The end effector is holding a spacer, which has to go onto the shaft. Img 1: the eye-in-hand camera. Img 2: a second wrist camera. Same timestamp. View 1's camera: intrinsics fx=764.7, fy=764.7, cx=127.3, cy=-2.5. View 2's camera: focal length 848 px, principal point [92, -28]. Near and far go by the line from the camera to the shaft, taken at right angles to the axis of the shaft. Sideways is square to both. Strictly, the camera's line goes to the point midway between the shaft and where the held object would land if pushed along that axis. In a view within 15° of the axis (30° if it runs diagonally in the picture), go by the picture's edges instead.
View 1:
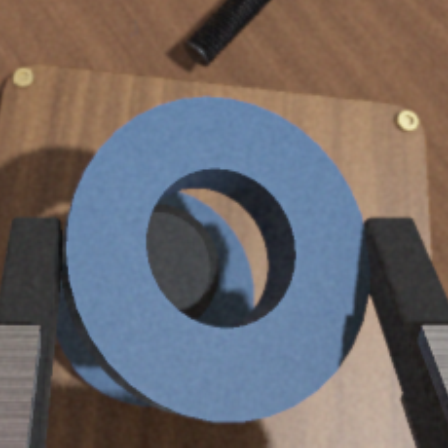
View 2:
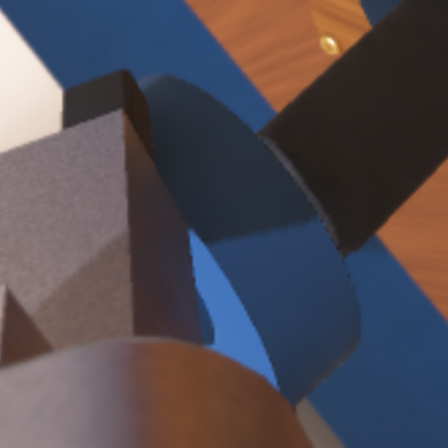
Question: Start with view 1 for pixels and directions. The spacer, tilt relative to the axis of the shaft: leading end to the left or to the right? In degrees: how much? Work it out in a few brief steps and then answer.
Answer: Leading end at [200, 258]
10 mm back along its center line: [214, 249]
If it were straight, that would be at [205, 249]
The difference has a component of 8.5 px to the right
At about 6.11 px/mm, that's 8.5 / 6.11 = 1.4 mm
Its tail end leans asin(1.4 / 10) = 8° that way, so its leading end points to the left
Answer: 8° left
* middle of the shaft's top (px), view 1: [158, 265]
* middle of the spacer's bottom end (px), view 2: [235, 213]
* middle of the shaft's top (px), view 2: [293, 202]
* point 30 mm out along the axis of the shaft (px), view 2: [155, 335]
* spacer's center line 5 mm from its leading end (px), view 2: [210, 232]
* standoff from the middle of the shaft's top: 9.7 mm
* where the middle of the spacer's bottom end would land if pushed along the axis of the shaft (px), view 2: [279, 171]
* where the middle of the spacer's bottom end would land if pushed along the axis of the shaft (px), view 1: [196, 265]

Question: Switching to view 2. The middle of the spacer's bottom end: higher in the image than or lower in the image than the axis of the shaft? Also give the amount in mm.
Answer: 4.7 mm higher

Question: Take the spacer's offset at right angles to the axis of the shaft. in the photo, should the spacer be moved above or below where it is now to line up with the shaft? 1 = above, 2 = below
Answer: 2
